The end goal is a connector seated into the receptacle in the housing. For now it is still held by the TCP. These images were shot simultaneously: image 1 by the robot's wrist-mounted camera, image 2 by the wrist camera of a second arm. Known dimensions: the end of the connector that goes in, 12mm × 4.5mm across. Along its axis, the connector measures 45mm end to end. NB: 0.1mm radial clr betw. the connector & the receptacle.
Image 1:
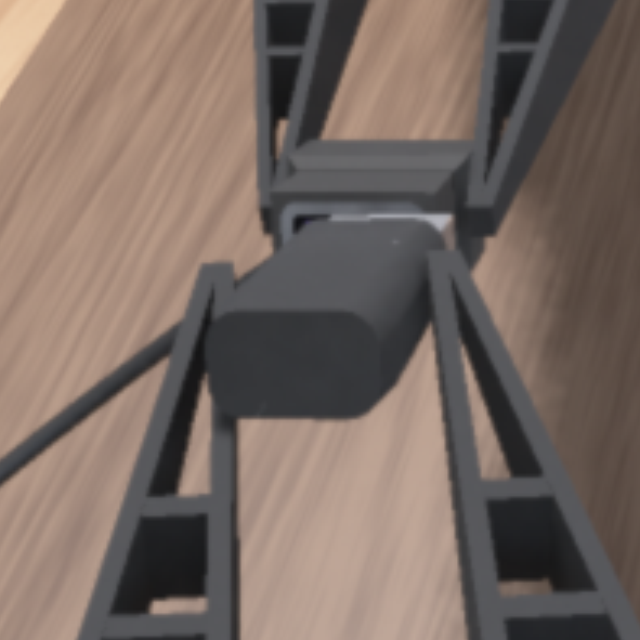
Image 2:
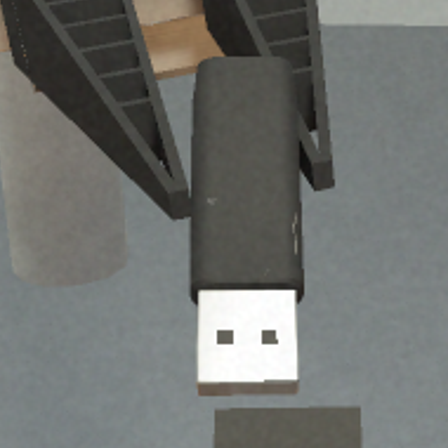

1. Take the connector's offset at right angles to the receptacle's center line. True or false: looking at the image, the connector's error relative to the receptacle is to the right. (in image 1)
True
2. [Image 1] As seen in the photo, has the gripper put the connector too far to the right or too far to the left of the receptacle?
It has put it too far to the right.
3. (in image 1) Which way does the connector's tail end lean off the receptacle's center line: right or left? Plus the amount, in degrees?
Right, 0.5 degrees
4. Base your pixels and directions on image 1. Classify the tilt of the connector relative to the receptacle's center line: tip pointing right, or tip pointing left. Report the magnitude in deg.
Left, 0.5 degrees
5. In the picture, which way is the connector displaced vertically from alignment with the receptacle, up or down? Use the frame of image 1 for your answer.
Up
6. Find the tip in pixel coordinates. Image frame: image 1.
(392, 237)
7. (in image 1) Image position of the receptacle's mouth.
(353, 239)
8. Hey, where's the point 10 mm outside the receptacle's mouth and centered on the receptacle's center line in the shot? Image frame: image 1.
(333, 260)
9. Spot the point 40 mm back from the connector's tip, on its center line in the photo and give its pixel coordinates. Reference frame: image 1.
(307, 345)
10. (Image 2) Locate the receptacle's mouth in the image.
(287, 420)
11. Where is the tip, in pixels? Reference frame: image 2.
(248, 389)
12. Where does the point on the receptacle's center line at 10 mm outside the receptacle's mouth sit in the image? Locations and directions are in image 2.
(285, 341)
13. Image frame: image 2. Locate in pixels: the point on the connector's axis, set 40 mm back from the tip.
(244, 105)
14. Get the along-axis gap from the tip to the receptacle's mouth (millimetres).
3.6 mm
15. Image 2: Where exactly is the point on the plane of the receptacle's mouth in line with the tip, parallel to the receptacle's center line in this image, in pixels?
(248, 419)
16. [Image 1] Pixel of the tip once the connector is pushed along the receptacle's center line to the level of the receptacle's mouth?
(398, 230)
